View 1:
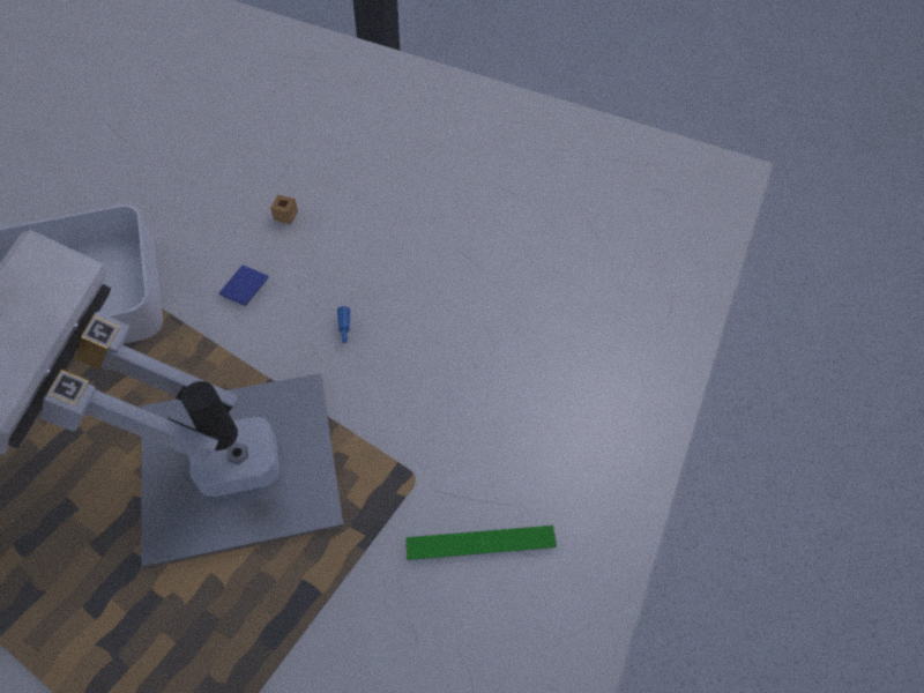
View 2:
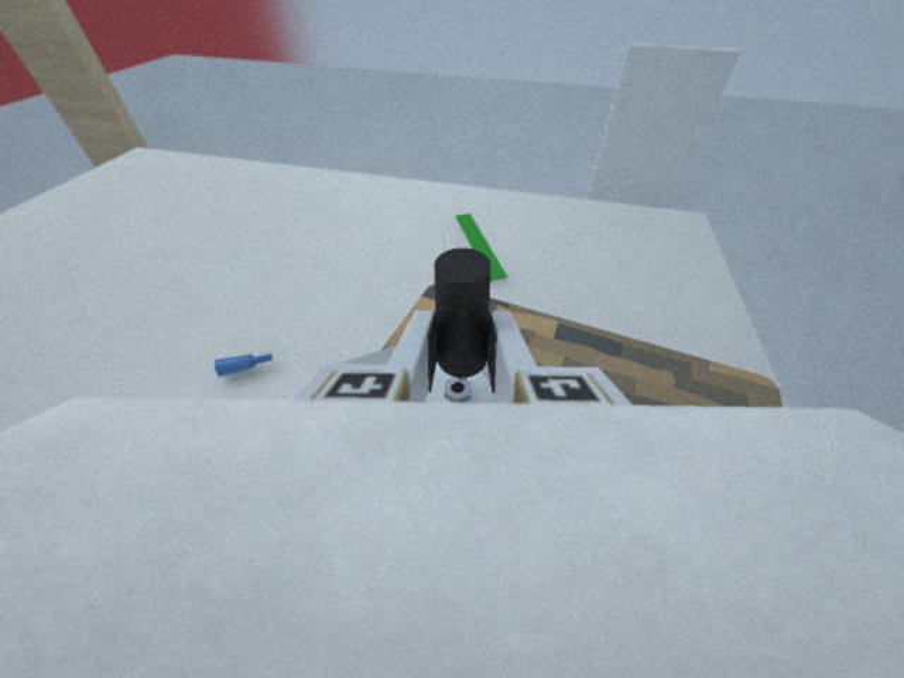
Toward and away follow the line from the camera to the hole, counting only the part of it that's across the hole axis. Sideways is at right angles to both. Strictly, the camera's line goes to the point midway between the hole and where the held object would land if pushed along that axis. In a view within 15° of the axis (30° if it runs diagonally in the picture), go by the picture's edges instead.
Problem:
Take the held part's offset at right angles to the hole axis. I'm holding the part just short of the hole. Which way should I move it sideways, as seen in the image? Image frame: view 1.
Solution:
Right.
